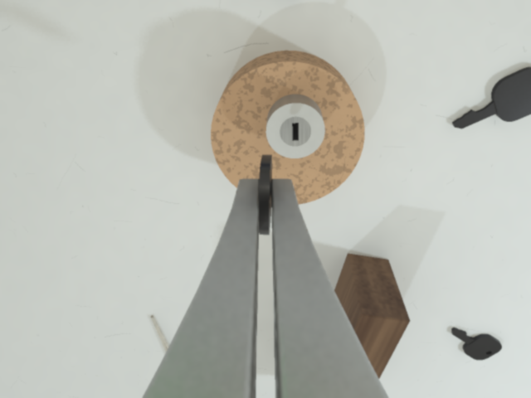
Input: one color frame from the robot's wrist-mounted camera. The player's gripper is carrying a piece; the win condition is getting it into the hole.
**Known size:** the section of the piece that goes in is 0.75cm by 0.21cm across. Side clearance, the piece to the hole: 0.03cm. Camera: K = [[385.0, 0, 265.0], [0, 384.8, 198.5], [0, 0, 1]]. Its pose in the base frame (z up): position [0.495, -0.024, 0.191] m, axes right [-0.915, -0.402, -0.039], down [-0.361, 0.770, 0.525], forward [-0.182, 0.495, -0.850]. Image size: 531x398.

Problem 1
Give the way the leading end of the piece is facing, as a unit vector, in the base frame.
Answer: [-0.08, 0.16, -0.98]
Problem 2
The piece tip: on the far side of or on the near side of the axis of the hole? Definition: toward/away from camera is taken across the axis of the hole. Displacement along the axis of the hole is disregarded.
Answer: Far side
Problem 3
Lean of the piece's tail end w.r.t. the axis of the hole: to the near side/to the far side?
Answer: Near side
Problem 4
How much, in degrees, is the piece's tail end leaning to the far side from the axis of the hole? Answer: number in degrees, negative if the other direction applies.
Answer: -11
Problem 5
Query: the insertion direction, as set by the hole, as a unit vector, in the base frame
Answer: [0.00, 0.00, -1.00]
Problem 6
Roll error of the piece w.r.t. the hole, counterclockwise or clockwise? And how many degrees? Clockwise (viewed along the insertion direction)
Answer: Clockwise, 3°
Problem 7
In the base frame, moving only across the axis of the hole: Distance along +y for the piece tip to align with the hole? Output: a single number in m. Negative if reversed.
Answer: -0.011
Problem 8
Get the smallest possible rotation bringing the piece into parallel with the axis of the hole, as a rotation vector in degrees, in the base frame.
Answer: [-9, -5, 0]
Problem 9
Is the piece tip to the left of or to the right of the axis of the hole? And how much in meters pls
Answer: Left, 0.011 m
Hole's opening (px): (295, 131)
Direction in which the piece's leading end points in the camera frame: [0.05, -0.36, 0.93]
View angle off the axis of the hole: 22°
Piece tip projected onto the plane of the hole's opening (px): (271, 146)
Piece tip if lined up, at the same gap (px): (296, 150)
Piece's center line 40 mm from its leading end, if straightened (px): (265, 225)
